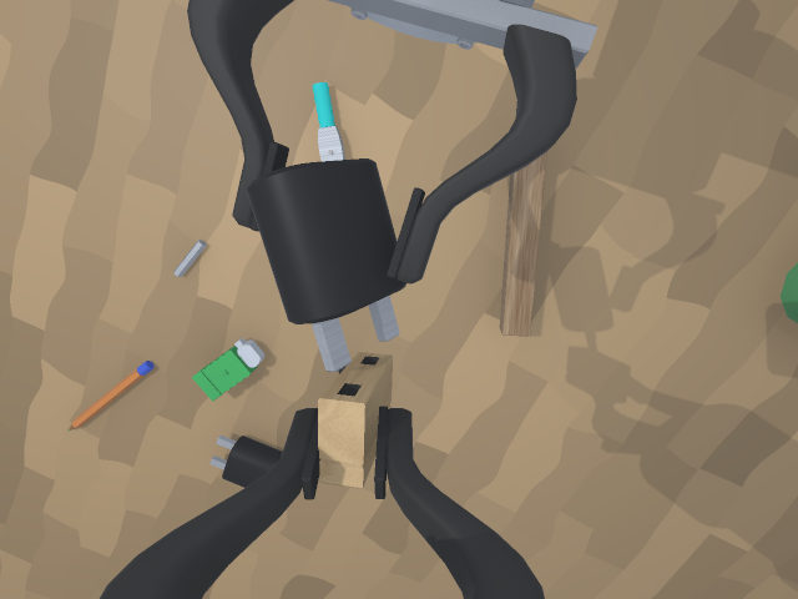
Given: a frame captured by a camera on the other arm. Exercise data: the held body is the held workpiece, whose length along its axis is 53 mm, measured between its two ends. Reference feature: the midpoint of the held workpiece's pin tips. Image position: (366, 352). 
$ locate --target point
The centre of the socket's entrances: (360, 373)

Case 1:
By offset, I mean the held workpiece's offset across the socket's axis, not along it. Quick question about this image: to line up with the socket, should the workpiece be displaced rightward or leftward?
It should be displaced leftward.
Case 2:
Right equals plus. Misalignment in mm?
1.4 mm
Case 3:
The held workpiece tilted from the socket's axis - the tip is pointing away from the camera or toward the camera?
toward
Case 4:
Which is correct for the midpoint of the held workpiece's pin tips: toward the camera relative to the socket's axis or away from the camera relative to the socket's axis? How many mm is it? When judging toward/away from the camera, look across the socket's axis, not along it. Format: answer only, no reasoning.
5.9 mm away
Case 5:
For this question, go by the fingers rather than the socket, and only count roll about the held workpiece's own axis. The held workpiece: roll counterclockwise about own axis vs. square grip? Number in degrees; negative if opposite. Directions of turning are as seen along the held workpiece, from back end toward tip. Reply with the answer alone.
-29
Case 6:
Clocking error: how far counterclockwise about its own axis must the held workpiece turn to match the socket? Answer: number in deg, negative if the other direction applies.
30
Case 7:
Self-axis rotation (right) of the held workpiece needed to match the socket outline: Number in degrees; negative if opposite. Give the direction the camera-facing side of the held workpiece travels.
30
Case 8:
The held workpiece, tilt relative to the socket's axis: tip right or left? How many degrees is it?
17° right
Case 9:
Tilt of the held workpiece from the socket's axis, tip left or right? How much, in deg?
17° right
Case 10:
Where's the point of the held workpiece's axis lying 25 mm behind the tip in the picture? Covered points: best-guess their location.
(342, 271)
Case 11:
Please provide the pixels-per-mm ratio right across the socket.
3.5
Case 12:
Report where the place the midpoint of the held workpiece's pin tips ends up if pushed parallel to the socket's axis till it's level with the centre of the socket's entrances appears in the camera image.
(365, 366)
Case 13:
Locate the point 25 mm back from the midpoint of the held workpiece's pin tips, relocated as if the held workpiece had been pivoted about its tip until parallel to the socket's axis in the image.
(368, 268)
